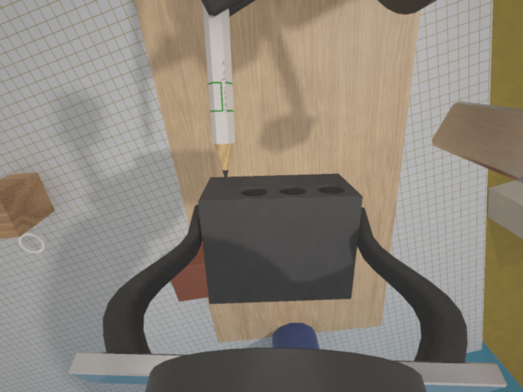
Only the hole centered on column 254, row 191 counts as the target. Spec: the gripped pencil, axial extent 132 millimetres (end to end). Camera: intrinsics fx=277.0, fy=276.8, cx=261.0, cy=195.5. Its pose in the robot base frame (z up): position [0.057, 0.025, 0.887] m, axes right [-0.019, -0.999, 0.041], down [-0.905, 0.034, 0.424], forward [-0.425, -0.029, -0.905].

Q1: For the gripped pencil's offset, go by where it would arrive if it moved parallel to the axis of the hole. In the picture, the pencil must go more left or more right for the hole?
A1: More right
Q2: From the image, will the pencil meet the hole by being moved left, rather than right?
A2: No
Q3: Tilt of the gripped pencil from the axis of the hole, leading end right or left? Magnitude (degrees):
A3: 0°
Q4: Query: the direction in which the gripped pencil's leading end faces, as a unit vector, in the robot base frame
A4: [-0.99, 0.00, 0.16]
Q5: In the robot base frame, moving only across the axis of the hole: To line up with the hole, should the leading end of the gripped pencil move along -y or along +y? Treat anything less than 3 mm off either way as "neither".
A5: -y
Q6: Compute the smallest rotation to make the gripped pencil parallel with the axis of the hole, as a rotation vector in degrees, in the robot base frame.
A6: [0, -5, 0]
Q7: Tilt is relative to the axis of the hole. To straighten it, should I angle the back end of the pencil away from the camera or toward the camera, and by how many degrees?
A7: Toward the camera, 5 degrees
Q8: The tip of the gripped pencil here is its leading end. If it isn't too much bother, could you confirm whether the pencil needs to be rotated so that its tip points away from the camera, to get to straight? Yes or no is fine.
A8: Yes
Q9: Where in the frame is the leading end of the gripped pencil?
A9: [225, 178]
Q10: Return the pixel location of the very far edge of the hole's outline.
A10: [253, 187]
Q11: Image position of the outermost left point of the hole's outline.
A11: [241, 192]
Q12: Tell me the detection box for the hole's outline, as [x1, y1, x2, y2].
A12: [241, 187, 267, 195]
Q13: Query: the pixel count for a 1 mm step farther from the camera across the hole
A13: 0.7
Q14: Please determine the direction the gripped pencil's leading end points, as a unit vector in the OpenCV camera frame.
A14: [0.02, 0.96, 0.28]
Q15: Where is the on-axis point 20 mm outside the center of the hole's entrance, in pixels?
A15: [252, 147]
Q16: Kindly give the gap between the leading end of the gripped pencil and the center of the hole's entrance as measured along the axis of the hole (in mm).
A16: 6.0 mm
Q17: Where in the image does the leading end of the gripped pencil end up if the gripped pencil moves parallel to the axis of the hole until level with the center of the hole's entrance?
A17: [226, 190]
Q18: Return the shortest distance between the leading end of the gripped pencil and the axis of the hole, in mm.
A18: 12.8 mm
